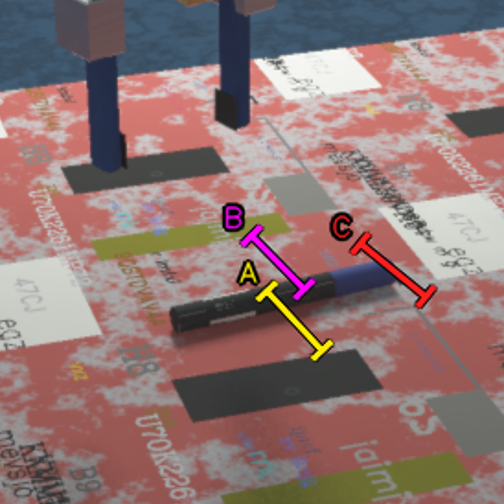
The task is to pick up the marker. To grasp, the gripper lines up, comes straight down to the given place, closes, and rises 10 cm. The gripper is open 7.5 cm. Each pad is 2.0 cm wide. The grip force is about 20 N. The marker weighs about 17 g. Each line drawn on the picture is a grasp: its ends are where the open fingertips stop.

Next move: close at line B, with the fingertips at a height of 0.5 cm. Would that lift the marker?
No
